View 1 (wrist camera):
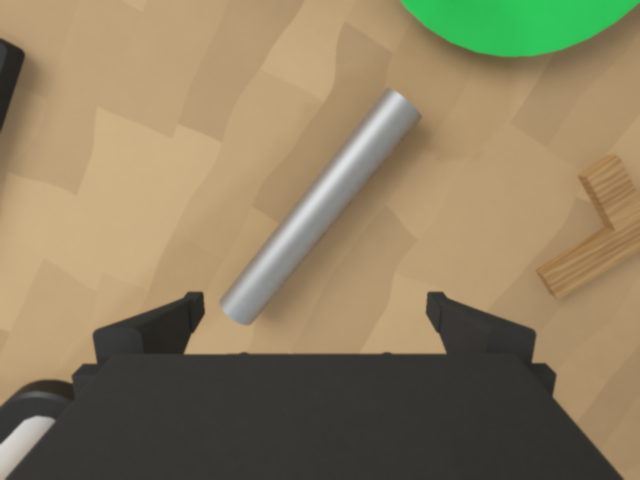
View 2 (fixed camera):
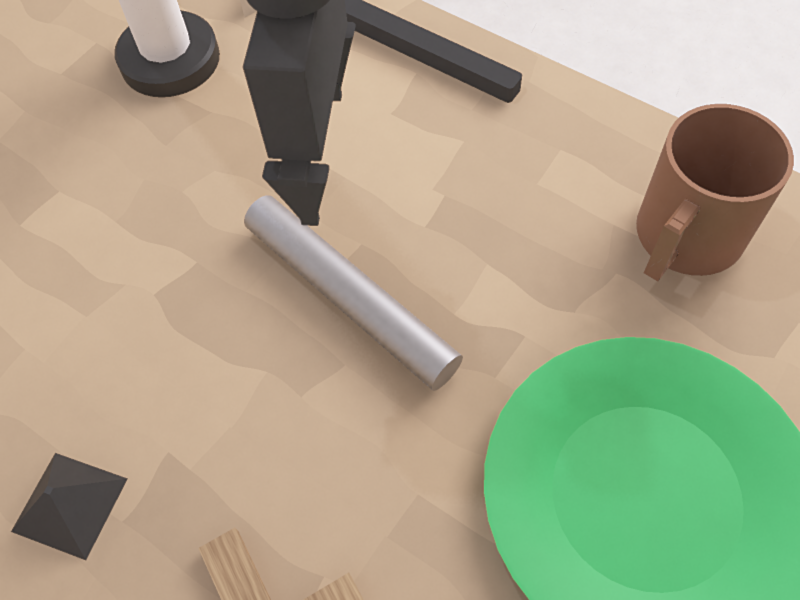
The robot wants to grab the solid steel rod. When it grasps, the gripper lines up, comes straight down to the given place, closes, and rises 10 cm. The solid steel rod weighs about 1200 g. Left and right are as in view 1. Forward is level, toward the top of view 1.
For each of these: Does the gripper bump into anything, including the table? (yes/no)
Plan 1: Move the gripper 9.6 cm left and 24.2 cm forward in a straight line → no
